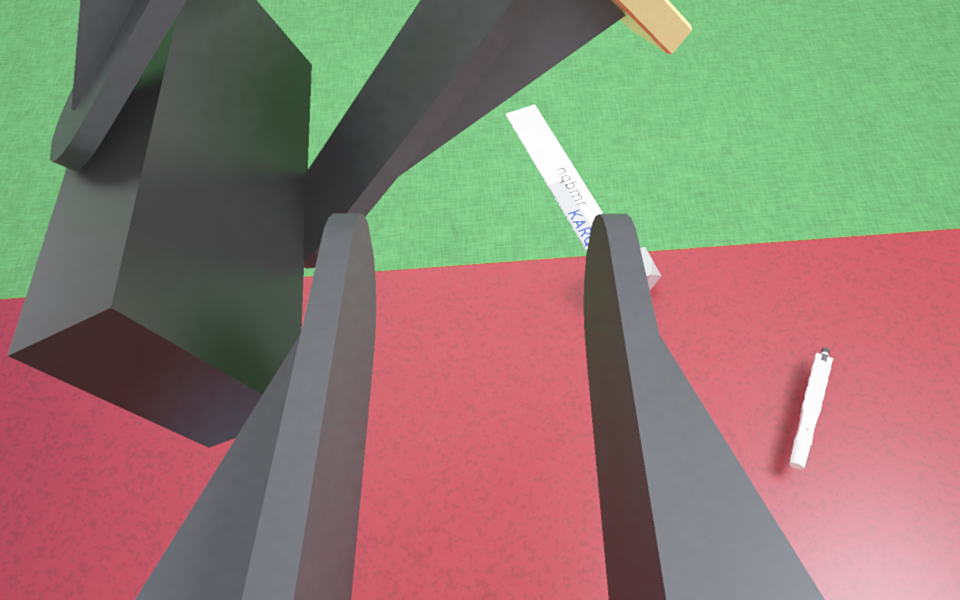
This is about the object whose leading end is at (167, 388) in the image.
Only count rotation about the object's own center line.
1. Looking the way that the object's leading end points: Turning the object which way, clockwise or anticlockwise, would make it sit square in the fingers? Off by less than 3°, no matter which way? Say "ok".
Clockwise

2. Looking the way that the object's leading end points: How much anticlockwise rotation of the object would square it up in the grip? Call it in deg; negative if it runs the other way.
-18
